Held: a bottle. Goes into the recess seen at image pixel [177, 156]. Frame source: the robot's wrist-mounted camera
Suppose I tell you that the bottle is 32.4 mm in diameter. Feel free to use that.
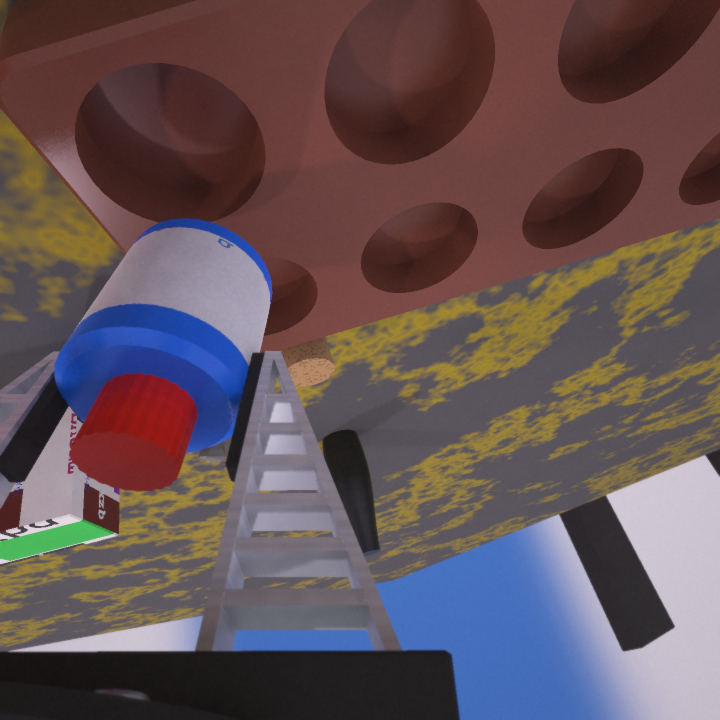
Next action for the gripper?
Swing the bottle's tail end 17° right and 12° farther from the camera, pivoting on its leading end. Shift the bottle 3.3 mm left and 19.6 mm closer to the camera. Then slide it straight in.
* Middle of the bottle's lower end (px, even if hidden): (204, 278)
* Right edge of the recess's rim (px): (265, 159)
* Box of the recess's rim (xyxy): [74, 63, 265, 225]
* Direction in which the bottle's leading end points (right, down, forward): [0.00, -0.69, 0.73]
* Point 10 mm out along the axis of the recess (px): (179, 185)
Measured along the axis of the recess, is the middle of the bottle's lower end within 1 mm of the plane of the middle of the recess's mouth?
No
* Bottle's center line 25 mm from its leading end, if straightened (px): (213, 366)
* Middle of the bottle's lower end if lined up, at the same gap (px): (181, 211)
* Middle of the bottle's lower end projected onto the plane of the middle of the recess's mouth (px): (198, 226)
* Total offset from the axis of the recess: 19.9 mm
